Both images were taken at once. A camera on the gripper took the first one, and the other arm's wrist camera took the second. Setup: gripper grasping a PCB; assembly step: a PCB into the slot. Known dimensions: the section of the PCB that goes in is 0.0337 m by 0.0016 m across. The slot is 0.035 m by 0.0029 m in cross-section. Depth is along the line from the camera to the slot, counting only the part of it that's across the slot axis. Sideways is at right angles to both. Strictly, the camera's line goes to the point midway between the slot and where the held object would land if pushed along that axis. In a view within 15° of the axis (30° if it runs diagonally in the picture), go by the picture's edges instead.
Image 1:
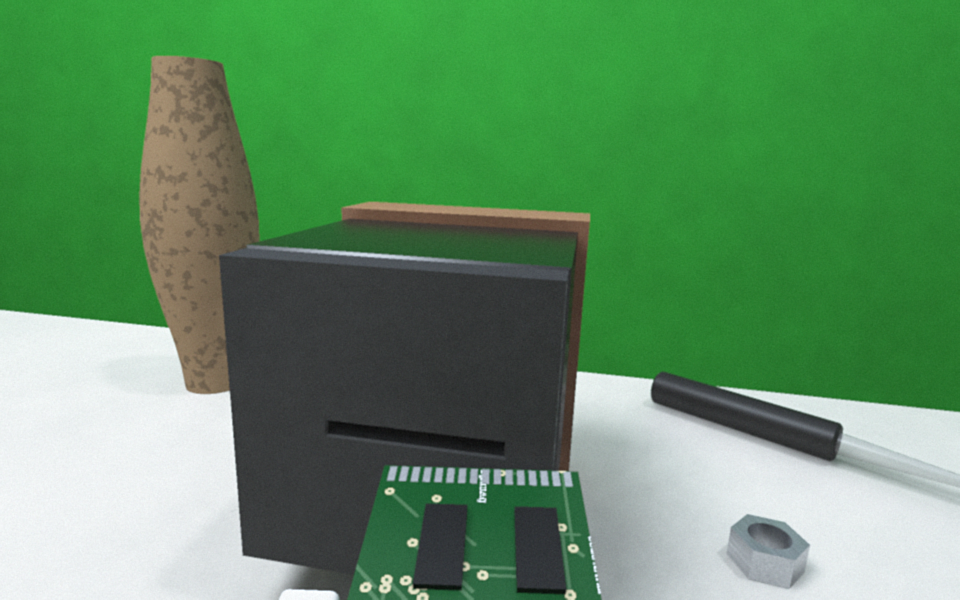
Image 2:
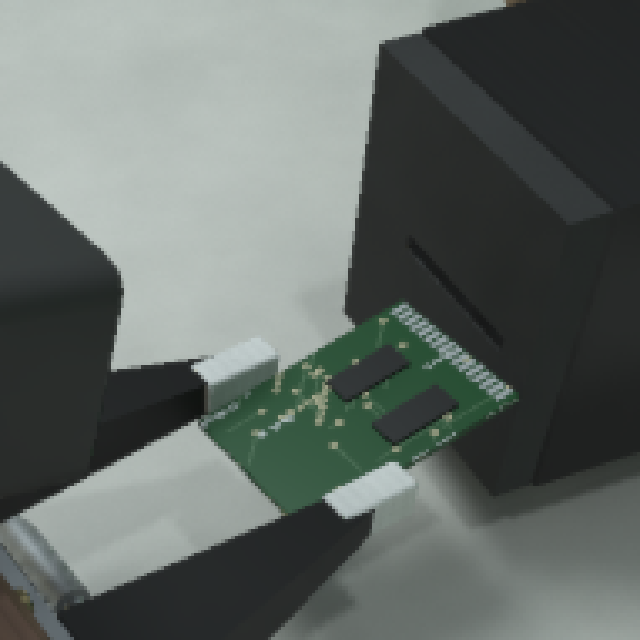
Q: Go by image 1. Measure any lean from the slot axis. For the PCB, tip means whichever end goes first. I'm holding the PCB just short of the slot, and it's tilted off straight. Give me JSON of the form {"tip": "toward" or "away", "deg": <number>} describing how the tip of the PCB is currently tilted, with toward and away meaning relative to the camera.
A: {"tip": "toward", "deg": 5}
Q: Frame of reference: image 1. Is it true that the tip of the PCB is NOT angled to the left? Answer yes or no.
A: no
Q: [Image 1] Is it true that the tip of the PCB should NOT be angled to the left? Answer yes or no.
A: yes
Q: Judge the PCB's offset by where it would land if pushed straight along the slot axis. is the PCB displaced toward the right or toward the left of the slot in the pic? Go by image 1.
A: toward the right
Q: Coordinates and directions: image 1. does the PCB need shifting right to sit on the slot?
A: no
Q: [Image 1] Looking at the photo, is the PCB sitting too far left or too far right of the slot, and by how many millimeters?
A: Too far right, 13.7 mm
